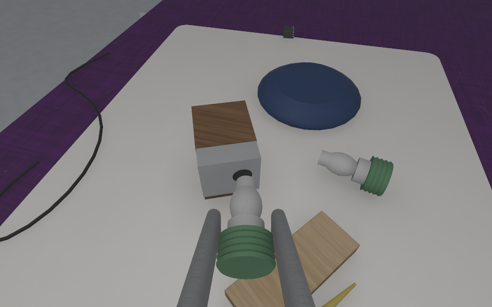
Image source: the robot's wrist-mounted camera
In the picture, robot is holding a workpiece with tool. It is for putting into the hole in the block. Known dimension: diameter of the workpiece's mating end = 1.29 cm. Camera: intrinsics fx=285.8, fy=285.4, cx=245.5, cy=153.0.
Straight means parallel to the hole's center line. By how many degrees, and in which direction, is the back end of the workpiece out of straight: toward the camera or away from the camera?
4°, toward the camera
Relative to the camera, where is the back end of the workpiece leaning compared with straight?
Toward the camera
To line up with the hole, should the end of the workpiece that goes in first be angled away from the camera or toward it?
toward
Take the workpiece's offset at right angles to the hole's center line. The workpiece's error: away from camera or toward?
Toward the camera.
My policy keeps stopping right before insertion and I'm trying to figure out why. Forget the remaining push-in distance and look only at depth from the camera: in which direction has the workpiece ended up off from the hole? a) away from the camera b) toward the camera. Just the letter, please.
b
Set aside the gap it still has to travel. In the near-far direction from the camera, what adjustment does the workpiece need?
Move it farther from the camera.
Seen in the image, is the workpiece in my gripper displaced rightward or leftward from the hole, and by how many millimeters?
Rightward, 1.4 mm
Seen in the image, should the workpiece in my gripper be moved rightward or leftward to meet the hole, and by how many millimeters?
Leftward, 1.4 mm
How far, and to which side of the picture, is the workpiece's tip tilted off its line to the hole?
10° to the right
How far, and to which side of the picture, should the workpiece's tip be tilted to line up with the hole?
10° to the left
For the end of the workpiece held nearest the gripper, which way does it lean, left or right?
left
